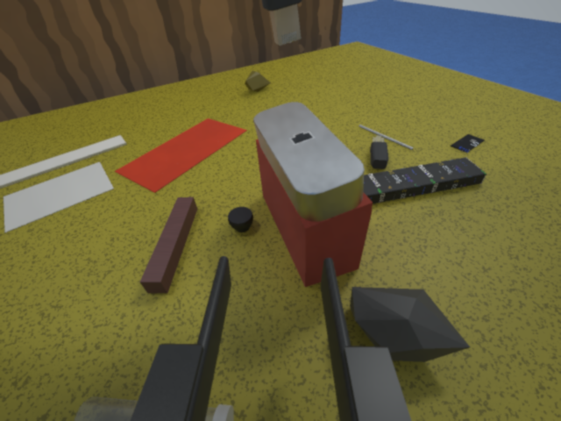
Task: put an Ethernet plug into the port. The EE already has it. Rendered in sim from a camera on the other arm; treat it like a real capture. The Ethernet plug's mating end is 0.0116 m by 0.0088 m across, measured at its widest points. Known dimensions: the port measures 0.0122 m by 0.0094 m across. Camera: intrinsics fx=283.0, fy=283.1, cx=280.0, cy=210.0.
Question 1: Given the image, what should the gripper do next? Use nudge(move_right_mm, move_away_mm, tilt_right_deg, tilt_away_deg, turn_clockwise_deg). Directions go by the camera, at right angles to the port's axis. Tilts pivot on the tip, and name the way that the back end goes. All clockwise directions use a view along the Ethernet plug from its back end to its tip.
nudge(0.1, 0.0, 0, 0, 0)
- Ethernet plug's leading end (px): (287, 41)
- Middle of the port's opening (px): (302, 138)
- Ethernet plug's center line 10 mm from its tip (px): (284, 17)
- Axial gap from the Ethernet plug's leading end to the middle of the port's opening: 55.9 mm
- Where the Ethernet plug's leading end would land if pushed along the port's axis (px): (301, 138)
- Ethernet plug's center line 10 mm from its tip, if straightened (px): (284, 17)
